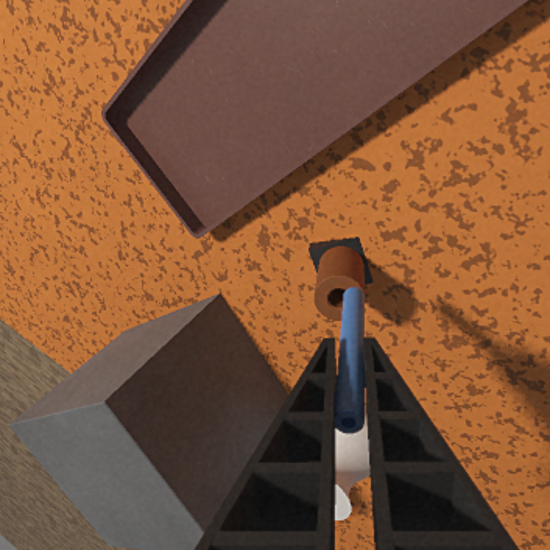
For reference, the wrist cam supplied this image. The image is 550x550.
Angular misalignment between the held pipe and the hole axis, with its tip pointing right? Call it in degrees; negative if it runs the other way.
1

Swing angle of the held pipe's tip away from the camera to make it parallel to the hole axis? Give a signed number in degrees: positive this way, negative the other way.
2

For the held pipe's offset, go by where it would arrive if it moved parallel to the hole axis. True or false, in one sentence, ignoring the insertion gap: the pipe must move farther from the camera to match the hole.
True, it must move farther from the camera.

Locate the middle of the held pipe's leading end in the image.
[354, 296]

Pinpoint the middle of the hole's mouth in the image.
[339, 299]

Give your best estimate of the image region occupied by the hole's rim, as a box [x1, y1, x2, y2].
[328, 289, 350, 308]

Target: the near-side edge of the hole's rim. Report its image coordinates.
[339, 289]

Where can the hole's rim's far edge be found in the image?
[339, 308]

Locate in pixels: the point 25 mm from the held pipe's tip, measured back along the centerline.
[352, 334]

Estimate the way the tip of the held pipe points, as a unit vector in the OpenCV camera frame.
[0.08, -0.34, 0.94]

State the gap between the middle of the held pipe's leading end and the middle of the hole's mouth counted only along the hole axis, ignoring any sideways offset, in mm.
19

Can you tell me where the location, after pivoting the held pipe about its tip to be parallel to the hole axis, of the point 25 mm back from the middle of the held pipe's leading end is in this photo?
[354, 332]

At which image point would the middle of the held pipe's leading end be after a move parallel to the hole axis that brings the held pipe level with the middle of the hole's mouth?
[354, 274]

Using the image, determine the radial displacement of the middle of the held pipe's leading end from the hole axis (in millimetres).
14
